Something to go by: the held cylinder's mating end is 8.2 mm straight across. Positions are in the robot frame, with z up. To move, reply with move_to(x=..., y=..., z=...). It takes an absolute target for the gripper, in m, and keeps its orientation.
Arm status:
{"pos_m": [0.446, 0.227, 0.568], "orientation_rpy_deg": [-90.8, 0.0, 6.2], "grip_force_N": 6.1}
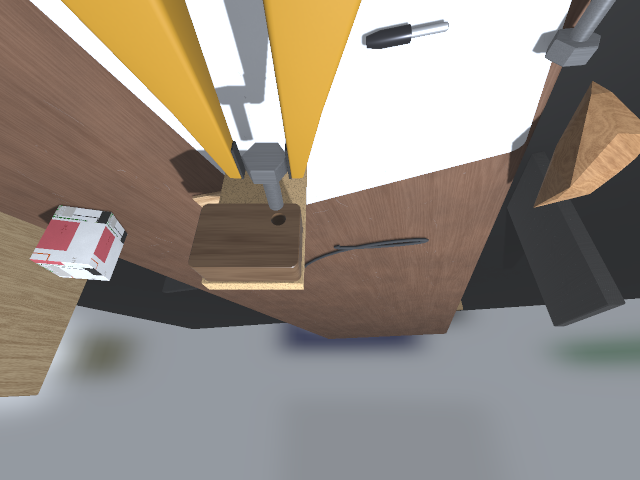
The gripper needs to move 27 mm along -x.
move_to(x=0.419, y=0.227, z=0.568)

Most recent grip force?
6.1 N
